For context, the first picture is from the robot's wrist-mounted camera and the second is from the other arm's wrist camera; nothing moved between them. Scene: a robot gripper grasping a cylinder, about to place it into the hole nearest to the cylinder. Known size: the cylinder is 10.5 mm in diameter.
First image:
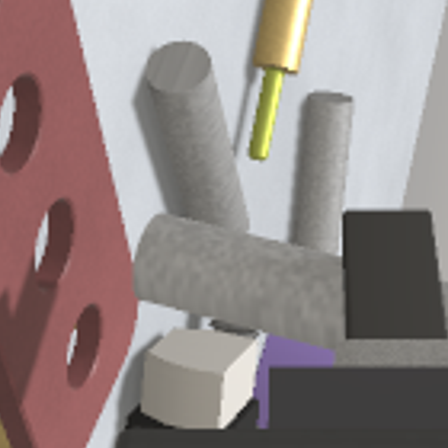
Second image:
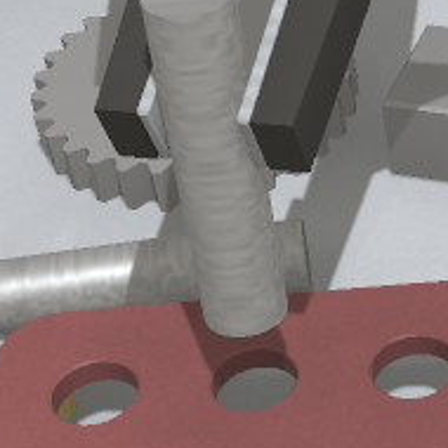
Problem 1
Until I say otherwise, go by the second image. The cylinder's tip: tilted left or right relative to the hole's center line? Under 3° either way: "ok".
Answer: ok
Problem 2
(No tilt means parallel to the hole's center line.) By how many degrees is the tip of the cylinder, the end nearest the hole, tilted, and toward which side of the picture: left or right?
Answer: 2° to the left
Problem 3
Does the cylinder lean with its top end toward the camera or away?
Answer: away
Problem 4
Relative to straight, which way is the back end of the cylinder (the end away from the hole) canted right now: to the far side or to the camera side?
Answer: Far side
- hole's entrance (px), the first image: (56, 245)
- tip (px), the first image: (152, 256)
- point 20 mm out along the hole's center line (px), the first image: (213, 275)
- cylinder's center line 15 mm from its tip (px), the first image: (270, 286)
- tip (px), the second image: (245, 309)
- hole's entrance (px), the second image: (253, 378)
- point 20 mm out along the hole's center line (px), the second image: (227, 264)
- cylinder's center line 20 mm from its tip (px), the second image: (221, 180)
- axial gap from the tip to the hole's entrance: 12 mm
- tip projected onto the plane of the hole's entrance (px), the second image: (261, 378)
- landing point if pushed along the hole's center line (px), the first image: (55, 238)
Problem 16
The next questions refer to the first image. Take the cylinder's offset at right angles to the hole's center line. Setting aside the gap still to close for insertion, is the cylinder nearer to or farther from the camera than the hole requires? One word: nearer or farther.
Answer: nearer
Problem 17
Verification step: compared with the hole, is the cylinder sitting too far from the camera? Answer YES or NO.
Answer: NO
